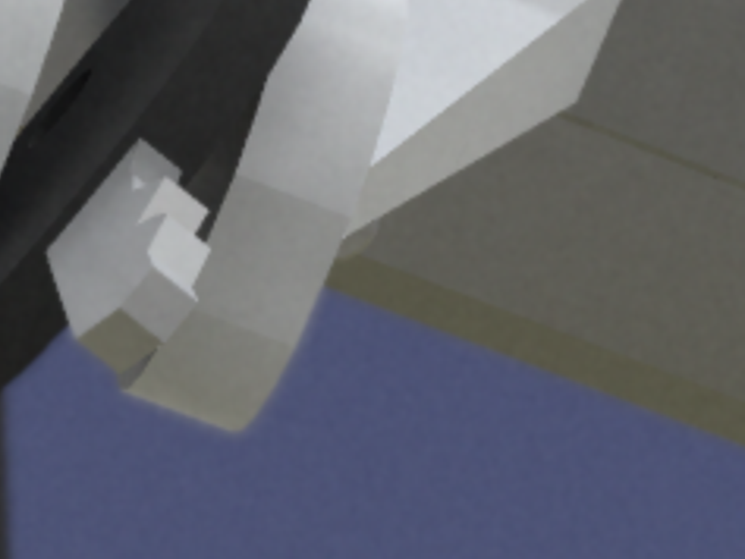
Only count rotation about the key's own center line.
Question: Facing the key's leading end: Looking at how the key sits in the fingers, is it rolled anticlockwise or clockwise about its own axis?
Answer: clockwise

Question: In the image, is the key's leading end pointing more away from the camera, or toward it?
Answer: toward

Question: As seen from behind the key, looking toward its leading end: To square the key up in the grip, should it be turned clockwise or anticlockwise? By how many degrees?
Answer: clockwise, 18°
